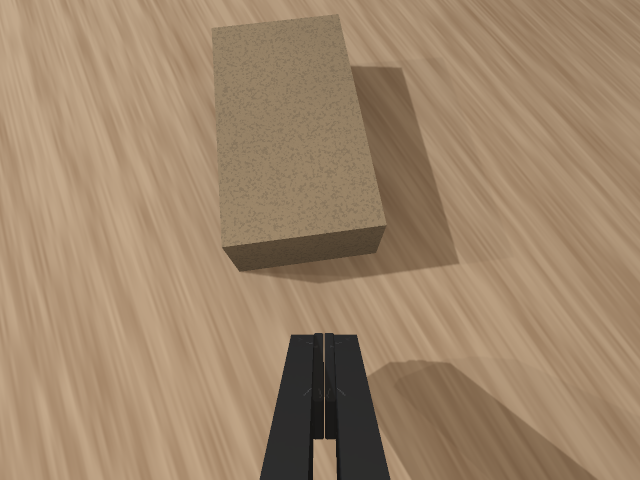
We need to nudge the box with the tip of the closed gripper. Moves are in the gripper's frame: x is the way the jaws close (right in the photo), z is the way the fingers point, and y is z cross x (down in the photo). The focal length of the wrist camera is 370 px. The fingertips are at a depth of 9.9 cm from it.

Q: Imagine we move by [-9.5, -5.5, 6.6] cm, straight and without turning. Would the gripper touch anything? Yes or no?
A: Yes
